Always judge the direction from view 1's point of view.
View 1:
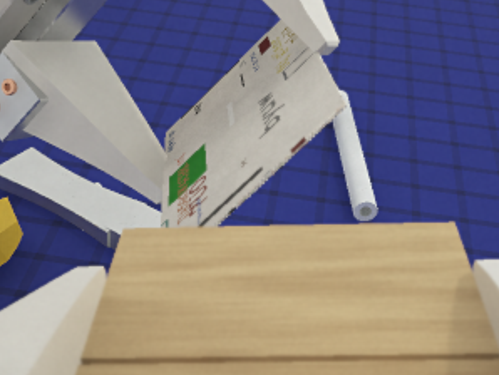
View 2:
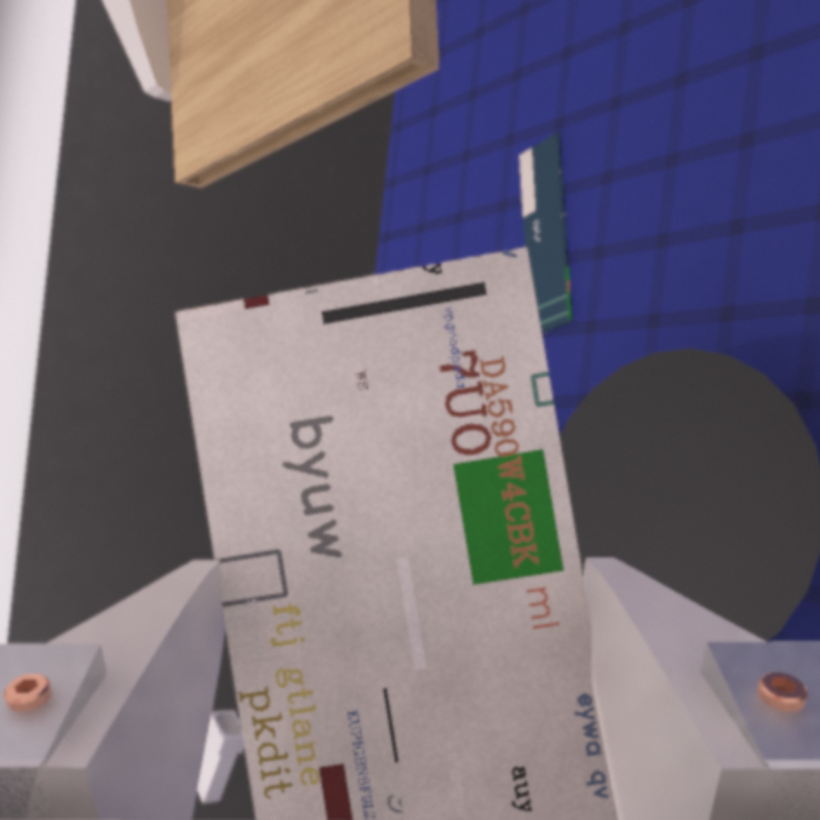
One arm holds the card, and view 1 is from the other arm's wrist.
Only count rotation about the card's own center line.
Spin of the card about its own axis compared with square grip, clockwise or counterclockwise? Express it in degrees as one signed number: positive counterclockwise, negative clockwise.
-2.7
